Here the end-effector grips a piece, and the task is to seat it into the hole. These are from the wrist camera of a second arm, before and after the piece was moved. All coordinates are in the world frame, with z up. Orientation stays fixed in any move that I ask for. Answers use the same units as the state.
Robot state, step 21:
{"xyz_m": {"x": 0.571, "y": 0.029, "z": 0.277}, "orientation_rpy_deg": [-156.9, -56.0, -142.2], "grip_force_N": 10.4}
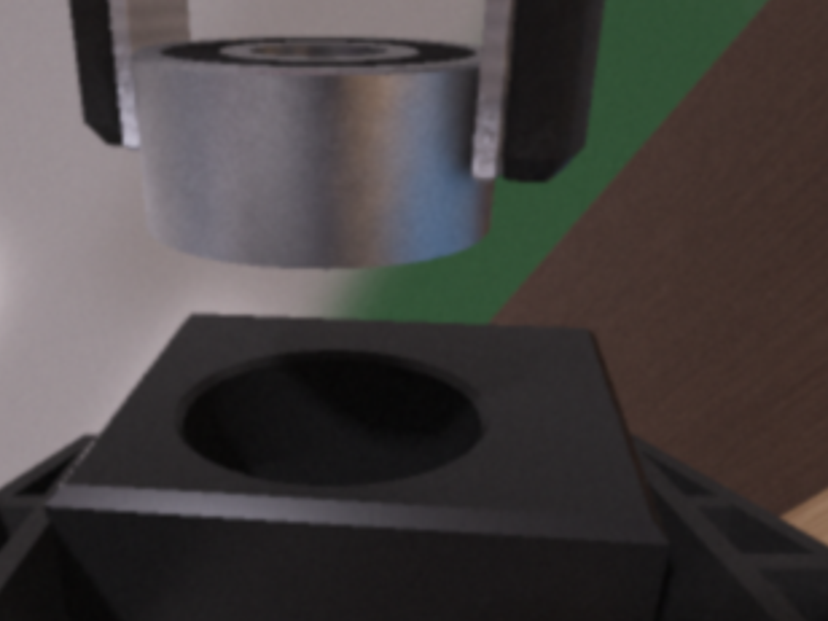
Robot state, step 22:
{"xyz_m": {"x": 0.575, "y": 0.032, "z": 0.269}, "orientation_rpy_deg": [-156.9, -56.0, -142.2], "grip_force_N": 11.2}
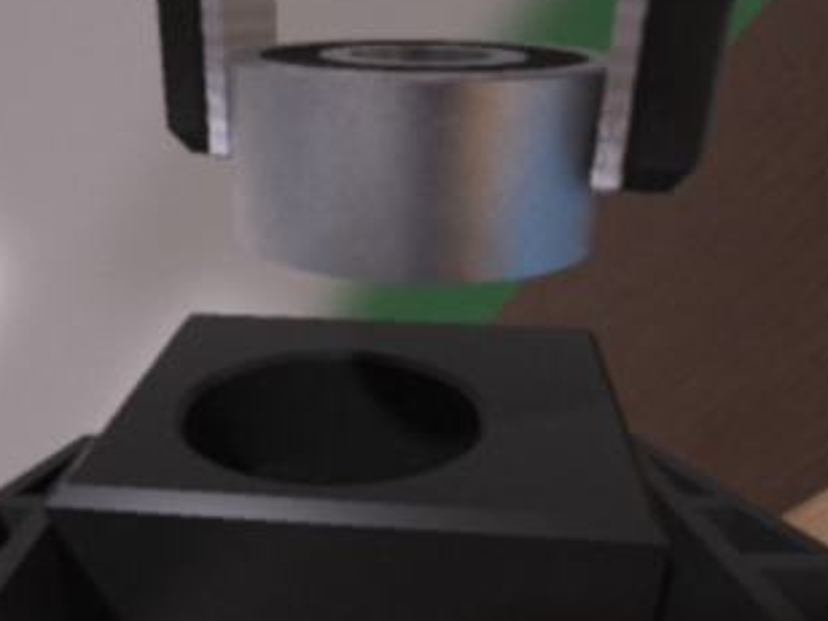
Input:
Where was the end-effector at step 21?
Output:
{"x": 0.571, "y": 0.029, "z": 0.277}
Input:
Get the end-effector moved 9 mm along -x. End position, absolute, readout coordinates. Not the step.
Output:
{"x": 0.566, "y": 0.032, "z": 0.269}
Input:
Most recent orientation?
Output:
[-156.9, -56.0, -142.2]
